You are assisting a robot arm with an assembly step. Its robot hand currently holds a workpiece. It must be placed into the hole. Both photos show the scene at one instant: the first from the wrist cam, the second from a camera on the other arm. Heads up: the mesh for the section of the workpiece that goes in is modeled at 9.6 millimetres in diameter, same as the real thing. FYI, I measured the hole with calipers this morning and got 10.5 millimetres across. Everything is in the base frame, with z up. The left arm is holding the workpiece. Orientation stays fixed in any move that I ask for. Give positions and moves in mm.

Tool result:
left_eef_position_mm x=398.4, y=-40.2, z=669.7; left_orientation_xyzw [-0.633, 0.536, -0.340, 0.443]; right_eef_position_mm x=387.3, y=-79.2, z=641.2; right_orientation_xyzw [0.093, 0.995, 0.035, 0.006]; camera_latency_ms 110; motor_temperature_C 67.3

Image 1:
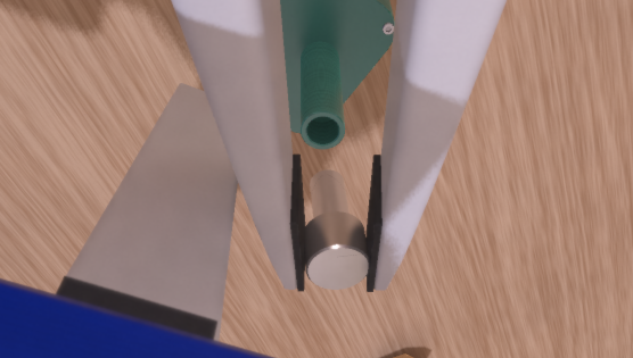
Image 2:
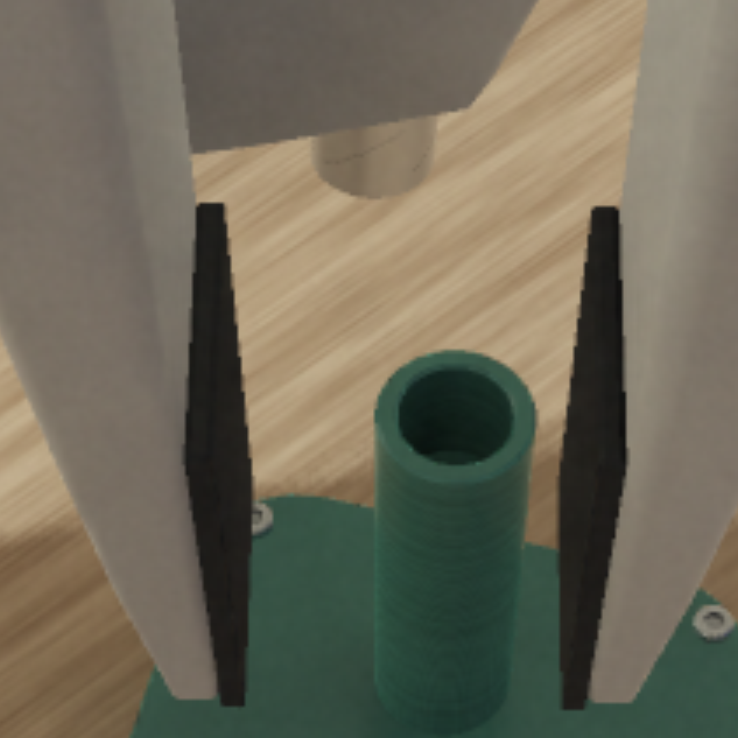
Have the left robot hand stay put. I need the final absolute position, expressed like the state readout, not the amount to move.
x=398.4, y=-40.2, z=669.7
